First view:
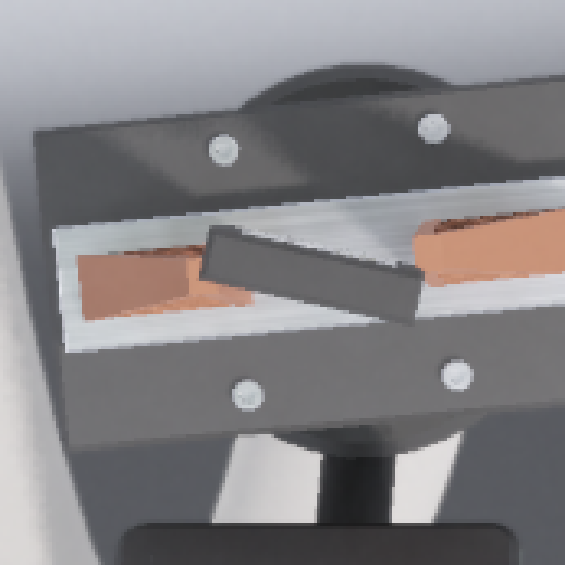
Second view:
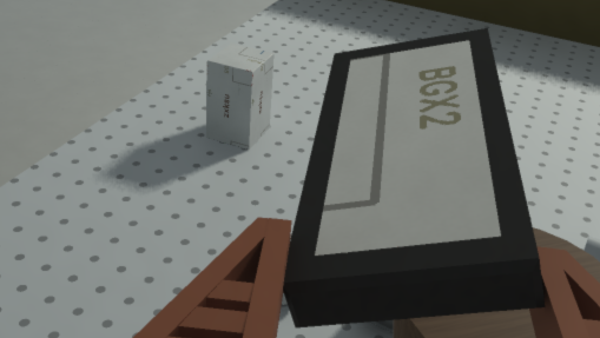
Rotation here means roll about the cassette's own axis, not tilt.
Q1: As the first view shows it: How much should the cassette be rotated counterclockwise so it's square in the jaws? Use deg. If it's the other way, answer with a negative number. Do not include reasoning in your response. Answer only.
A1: 18
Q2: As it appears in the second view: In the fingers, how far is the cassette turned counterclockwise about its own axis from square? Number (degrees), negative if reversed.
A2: 18
